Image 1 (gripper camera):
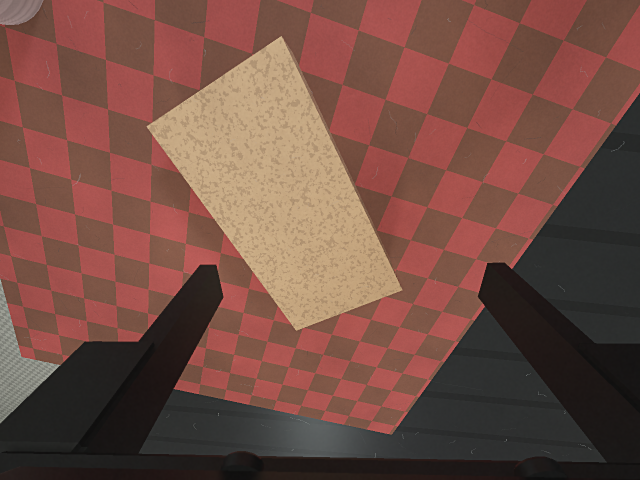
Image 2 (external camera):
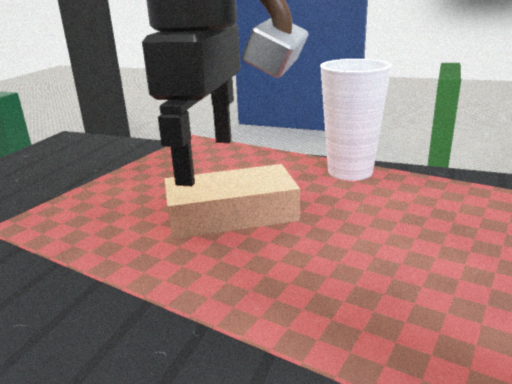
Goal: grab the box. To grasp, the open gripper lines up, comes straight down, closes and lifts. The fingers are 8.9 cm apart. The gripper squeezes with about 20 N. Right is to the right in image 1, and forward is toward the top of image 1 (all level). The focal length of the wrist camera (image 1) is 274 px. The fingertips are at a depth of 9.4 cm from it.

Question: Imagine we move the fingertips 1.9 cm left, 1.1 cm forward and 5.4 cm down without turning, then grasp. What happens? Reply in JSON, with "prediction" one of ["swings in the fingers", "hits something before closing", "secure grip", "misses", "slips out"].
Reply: {"prediction": "secure grip"}
